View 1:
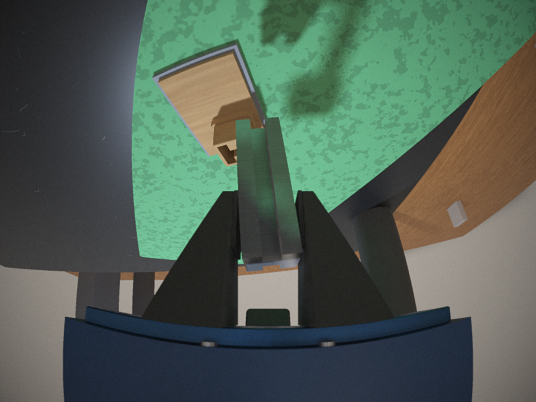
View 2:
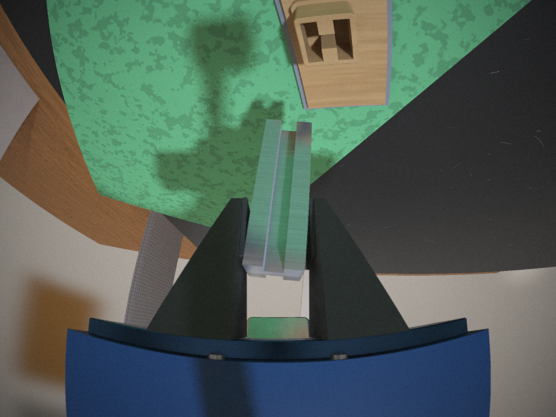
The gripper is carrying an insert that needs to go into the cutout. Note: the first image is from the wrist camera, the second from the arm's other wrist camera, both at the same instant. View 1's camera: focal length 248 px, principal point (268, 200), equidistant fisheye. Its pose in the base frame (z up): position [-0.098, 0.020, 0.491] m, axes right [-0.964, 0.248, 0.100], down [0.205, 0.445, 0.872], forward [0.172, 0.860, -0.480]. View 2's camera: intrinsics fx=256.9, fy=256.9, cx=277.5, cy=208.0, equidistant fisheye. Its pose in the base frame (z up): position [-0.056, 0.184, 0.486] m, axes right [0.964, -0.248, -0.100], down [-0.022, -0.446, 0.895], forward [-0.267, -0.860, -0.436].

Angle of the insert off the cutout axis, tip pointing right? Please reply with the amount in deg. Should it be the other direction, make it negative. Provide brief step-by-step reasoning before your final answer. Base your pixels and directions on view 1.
Tip at (257, 133)
50 mm back along its center line: (268, 234)
If it were straight, that would be at (268, 234)
The difference has a component of 0.0 px right
At about 2.76 px/mm, that's 0.0 / 2.76 = 0.0 mm
Its tail end leans asin(0.0 / 50) = 0° that way
So: 0
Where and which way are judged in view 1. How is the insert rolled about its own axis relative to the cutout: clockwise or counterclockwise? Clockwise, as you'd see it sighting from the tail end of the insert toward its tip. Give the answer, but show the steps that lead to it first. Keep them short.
Across its tip, its midline runs from (237, 135) to (278, 131)
Matched to the cutout, that would run from (238, 138) to (277, 128)
So it's rolled about 14° clockwise
So: Clockwise
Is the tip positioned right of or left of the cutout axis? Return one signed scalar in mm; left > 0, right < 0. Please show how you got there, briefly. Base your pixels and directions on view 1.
Tip at (257, 133), cutout at (236, 152)
Gap along the axis ≈ 21.2 mm
Pushed straight in, it lands at (254, 105)
Its miss has a component of 20.9 px right
Scale that way ≈ 1.73 px/mm
Offset = 20.9 / 1.73 = 12.1 mm
So: -12.1
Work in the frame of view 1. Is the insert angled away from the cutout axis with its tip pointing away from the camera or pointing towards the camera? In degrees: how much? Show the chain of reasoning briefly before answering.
If it were straight, the insert would be seen about 46° from end-on
It's seen about 46° from end-on
Its tail end leans 46 - 46 = 0°
So: 0°
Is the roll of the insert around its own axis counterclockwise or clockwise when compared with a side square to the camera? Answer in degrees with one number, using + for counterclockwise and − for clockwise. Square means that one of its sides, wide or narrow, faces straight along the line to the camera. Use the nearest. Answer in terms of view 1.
-2
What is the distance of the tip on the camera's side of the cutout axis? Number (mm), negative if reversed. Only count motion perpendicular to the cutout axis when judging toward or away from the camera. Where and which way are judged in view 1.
+37.8
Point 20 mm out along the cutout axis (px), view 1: (237, 178)
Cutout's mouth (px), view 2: (328, 41)
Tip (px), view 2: (288, 135)
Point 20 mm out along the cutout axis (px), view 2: (330, 66)
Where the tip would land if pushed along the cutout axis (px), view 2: (291, 104)
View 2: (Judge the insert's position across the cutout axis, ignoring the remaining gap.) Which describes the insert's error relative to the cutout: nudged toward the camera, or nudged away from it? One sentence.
It's nudged away from the camera.
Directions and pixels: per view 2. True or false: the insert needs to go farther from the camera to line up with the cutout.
False
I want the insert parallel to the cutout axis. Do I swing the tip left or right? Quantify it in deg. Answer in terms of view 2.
0°
